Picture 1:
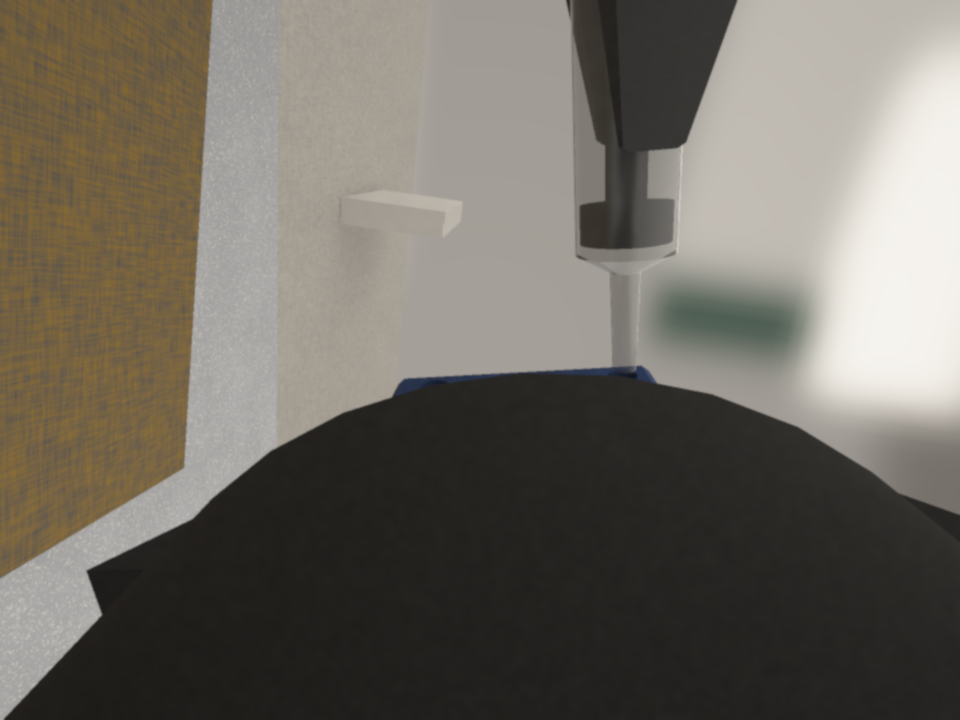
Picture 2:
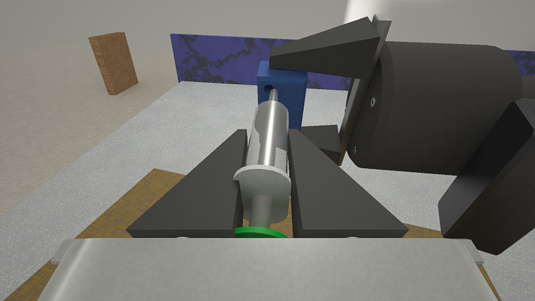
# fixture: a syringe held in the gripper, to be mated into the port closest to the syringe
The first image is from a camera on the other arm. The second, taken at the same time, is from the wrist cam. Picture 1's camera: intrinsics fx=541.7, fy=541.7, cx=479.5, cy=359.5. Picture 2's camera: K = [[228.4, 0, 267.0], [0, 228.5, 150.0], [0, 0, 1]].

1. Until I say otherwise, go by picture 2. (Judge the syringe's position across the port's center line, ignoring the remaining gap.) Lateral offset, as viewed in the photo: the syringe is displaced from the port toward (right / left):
Right
